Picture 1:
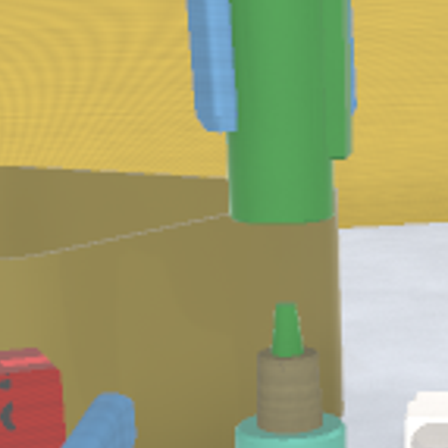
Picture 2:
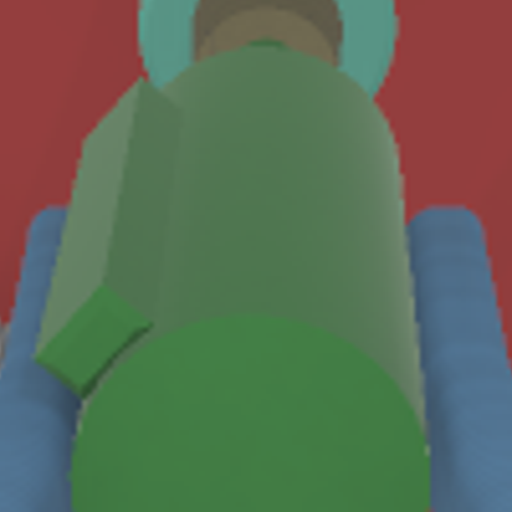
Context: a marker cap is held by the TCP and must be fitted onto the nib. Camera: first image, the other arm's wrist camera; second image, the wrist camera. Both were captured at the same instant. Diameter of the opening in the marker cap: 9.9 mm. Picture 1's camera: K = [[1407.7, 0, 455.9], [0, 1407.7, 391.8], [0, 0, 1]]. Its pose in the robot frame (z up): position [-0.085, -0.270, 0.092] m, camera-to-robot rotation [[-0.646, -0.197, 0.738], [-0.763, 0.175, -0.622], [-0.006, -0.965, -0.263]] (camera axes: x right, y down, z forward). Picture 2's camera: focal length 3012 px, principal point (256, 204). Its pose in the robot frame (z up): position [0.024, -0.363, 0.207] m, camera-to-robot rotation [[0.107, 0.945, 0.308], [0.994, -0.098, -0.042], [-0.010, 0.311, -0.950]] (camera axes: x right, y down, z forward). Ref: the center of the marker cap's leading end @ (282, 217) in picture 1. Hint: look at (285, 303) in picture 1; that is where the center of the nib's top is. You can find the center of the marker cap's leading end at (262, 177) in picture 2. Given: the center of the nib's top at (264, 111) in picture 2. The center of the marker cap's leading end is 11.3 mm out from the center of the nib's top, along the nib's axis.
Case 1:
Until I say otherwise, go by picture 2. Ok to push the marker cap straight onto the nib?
Yes. It's lined up and straight, so slide it straight on.
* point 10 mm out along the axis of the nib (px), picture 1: (282, 227)
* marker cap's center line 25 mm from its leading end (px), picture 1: (275, 16)
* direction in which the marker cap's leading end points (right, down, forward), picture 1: [0.00, 0.97, 0.26]
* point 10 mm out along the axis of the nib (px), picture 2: (263, 168)
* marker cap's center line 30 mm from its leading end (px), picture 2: (253, 406)
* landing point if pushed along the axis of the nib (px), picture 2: (264, 112)
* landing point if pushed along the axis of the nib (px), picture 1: (285, 303)
